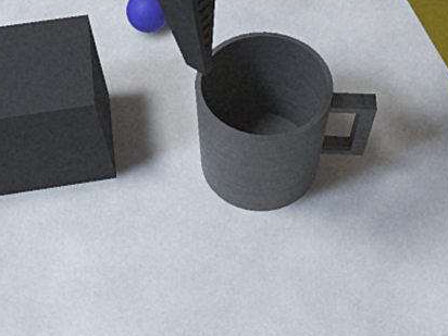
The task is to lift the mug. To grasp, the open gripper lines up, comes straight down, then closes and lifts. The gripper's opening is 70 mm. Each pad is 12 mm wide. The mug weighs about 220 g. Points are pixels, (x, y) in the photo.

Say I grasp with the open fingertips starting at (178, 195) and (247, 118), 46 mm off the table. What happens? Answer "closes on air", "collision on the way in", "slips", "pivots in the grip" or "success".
success
